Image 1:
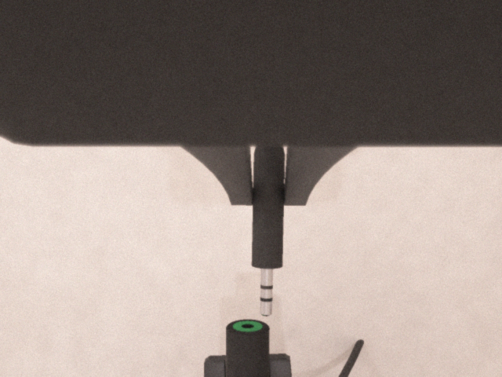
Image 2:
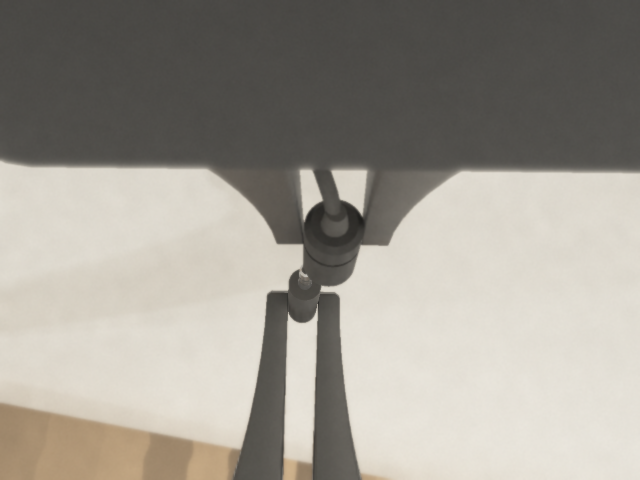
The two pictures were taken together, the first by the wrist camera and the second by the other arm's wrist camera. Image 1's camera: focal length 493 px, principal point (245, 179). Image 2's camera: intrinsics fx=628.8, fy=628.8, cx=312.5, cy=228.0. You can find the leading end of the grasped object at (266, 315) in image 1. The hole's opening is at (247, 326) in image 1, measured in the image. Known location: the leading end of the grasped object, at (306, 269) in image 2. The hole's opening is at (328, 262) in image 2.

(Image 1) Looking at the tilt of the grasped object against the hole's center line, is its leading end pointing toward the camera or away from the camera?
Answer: toward

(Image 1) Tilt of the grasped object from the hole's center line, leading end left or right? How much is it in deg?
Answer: left, 1°

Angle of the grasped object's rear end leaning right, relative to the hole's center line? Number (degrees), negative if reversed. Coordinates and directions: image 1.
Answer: 1

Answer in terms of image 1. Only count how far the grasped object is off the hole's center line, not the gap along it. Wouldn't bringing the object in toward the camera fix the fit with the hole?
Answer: No

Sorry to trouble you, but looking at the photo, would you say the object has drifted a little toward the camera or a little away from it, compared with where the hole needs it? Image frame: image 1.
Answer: toward
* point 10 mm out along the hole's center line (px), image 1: (247, 291)
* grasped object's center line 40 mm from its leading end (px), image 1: (268, 173)
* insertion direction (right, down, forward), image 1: [0.00, 1.00, 0.06]
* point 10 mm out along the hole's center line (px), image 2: (327, 274)
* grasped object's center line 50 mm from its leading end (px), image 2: (301, 312)
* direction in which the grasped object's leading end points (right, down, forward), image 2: [0.04, -0.33, -0.94]
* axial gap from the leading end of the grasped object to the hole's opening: 3.7 mm
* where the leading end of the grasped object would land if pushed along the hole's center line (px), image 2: (306, 264)
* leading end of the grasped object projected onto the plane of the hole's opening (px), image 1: (266, 327)
